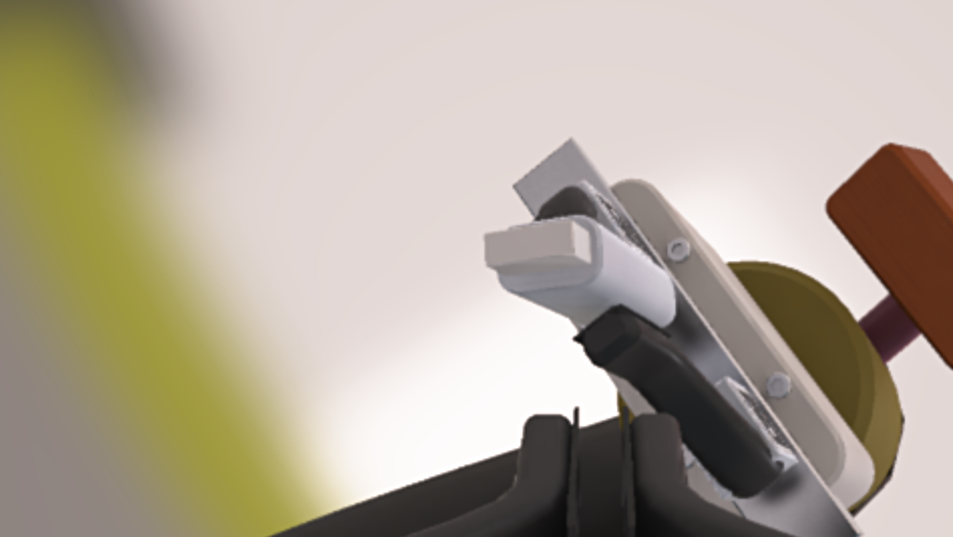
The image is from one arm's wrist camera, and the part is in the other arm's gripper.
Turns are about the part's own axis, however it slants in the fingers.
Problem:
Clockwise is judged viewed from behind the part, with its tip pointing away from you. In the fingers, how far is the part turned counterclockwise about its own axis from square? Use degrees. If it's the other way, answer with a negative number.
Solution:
32

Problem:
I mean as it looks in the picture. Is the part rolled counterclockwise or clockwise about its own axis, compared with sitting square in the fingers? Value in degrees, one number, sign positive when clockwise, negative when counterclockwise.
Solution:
32
